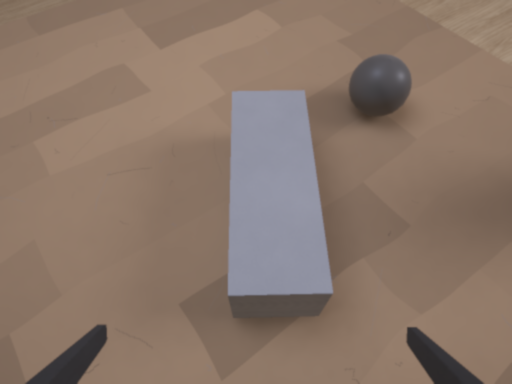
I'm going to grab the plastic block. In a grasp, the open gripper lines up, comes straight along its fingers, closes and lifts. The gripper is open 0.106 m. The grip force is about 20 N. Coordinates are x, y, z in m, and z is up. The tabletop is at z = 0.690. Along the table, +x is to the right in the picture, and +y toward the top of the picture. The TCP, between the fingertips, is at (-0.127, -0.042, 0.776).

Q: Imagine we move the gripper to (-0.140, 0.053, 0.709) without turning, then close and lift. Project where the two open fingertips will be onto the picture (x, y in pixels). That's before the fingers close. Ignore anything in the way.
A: (156, 199) and (316, 200)

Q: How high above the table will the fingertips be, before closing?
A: 0.019 m

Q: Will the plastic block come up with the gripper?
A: Yes

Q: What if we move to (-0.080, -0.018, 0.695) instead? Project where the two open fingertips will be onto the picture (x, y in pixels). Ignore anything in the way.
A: (245, 315) and (426, 317)

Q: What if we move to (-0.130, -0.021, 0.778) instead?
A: (110, 271) and (388, 272)

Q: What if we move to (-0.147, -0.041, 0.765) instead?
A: (63, 335) and (341, 337)

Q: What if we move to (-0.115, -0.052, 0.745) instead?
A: (157, 372) and (415, 374)
